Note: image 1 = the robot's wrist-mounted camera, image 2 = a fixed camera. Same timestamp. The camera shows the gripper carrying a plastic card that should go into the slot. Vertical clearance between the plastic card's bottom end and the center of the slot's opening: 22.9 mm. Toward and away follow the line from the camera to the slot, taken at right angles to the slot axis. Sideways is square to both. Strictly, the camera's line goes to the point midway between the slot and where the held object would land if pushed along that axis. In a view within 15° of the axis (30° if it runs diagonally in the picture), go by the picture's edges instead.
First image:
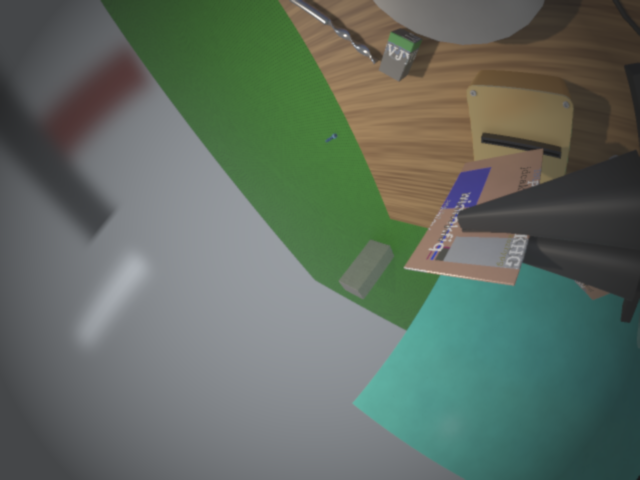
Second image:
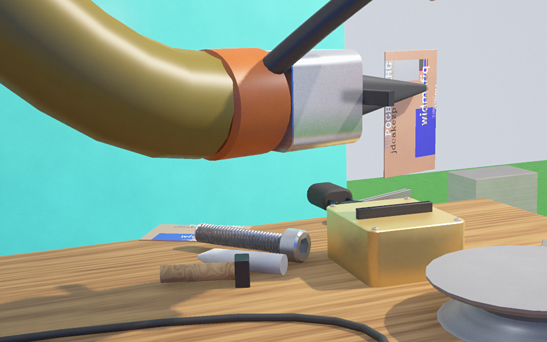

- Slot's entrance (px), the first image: [520, 147]
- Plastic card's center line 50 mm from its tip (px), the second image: [410, 102]
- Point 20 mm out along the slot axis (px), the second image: [394, 177]
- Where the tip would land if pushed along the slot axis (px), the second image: [410, 205]
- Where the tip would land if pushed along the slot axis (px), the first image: [507, 138]
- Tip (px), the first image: [502, 156]
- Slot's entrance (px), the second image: [394, 204]
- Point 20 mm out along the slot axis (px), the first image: [517, 163]
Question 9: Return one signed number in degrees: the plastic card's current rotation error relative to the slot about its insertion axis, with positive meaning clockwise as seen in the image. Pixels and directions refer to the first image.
-23
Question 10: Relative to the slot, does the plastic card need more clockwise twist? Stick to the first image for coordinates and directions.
Yes.
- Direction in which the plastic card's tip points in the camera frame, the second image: [0.02, 0.99, 0.17]
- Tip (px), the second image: [410, 173]
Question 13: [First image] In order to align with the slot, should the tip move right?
Yes
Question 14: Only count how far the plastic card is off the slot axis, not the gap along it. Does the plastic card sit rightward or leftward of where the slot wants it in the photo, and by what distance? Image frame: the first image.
Leftward, 10.5 mm
